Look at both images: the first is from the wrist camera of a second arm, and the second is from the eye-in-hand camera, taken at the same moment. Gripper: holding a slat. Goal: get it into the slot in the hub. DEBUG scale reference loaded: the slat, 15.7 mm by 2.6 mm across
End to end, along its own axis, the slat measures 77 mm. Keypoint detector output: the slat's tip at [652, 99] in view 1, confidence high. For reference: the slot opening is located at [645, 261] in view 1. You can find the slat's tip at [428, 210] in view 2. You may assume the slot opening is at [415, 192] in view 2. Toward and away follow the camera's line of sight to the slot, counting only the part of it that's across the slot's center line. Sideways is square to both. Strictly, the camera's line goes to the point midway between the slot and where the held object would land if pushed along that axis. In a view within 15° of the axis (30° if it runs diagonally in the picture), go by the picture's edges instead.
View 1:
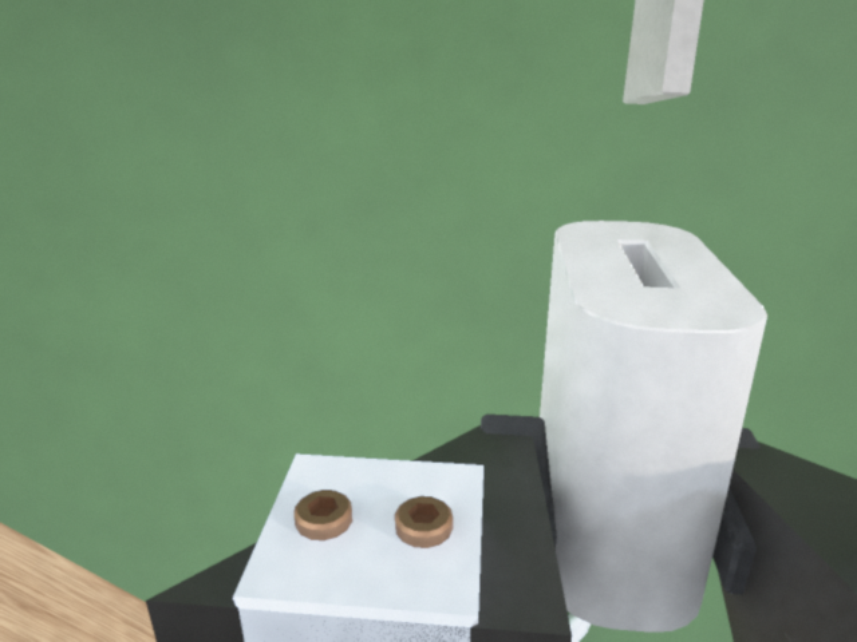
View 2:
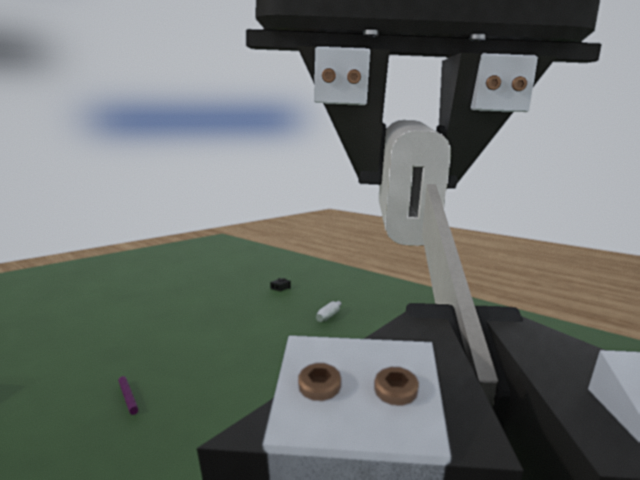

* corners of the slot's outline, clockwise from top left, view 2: [413, 166], [423, 167], [418, 217], [408, 217]
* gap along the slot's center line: 17.7 mm
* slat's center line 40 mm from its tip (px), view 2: [447, 286]
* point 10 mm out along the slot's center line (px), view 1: [657, 174]
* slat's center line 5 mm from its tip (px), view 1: [659, 49]
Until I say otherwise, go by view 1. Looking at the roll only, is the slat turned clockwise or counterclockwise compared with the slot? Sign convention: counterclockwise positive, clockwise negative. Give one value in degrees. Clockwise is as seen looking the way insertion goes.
2.6
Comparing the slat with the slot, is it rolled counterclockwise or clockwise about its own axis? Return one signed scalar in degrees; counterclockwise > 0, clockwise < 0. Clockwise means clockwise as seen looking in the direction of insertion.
2.6
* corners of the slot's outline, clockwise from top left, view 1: [620, 240], [645, 241], [676, 286], [645, 285]
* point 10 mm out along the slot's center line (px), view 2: [420, 200]
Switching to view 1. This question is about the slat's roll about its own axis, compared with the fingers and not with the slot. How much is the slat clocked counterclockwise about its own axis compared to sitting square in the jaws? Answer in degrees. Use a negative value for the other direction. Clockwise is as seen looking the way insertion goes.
0.0
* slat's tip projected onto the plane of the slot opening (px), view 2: [420, 195]
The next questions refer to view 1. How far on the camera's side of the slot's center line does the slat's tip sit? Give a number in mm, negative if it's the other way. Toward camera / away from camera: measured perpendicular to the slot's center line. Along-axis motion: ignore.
-0.4
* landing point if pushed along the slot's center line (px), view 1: [631, 258]
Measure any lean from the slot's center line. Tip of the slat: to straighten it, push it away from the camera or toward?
Away
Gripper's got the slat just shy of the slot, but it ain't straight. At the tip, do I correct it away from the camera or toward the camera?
Away
